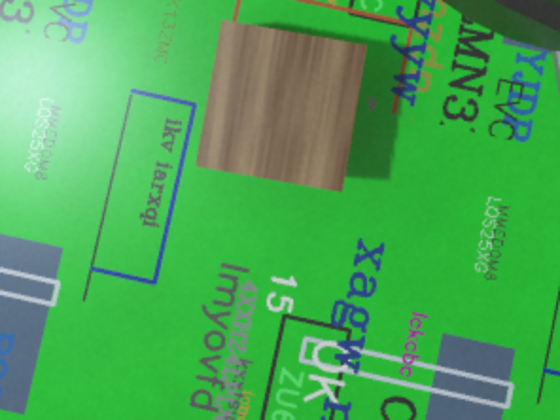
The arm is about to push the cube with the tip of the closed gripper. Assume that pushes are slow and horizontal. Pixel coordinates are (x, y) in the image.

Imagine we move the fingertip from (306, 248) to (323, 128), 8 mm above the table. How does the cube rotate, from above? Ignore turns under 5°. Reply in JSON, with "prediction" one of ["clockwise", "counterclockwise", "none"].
{"prediction": "counterclockwise"}
